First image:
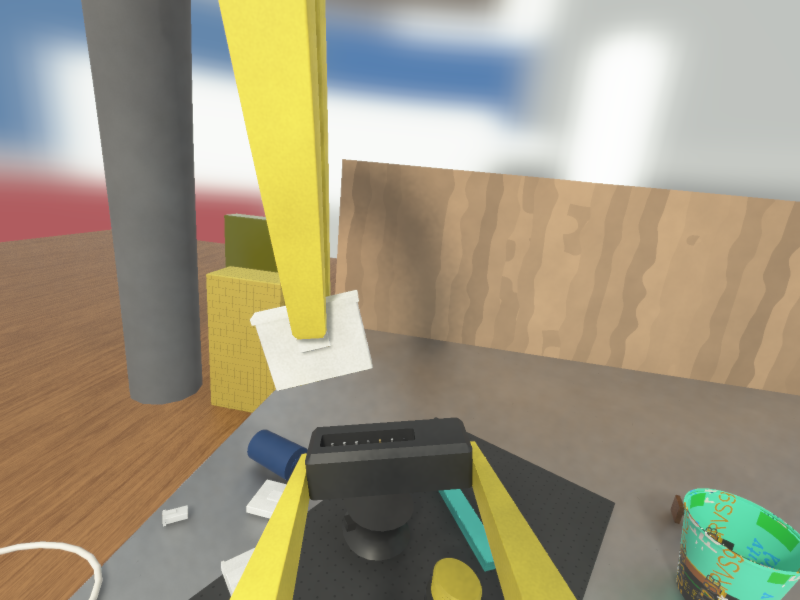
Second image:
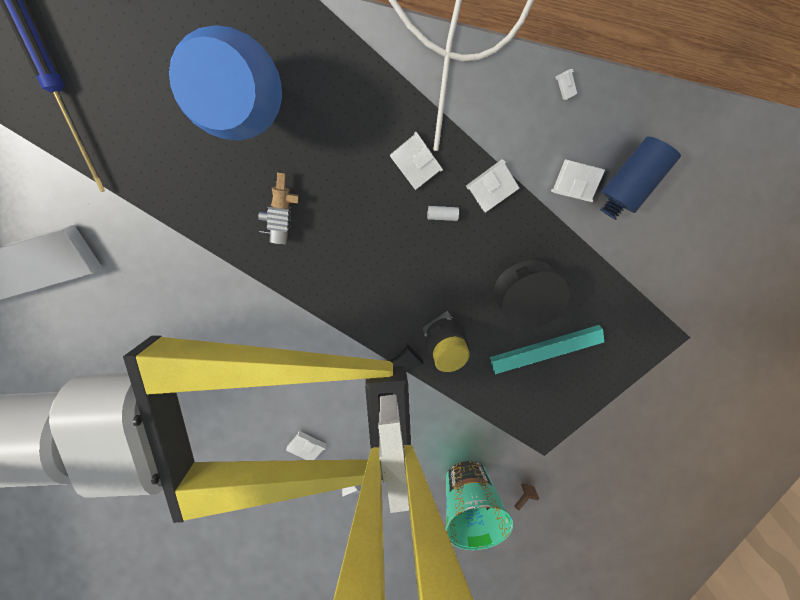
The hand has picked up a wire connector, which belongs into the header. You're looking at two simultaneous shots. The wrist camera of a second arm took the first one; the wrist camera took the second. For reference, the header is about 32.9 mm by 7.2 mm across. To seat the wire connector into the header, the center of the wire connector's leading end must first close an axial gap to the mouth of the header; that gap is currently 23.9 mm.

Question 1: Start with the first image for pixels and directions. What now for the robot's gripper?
Tilt the wire connector's tail end 9° to the right, pivoting on its leading end. Roll it 4° clockwise, as seen from its tail end. Move the wire connector 12.6 mm to the right and 3.4 mm toward the viewer. Then guide it straight in.
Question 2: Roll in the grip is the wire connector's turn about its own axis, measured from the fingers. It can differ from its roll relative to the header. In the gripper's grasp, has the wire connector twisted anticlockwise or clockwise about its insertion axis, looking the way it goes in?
Anticlockwise
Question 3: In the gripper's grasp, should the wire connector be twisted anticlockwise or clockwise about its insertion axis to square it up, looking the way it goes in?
Clockwise
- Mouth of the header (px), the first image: [367, 437]
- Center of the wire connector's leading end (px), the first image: [325, 375]
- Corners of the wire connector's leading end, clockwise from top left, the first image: [279, 382], [371, 360], [372, 368], [276, 391]
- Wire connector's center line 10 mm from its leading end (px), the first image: [318, 349]
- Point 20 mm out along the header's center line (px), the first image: [364, 386]
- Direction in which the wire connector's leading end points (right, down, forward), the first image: [0.19, 0.93, 0.30]
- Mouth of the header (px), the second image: [387, 423]
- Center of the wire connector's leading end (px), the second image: [392, 431]
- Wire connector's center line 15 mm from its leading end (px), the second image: [393, 451]
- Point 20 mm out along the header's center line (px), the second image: [389, 451]
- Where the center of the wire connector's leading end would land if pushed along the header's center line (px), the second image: [390, 399]
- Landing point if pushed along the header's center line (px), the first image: [331, 436]
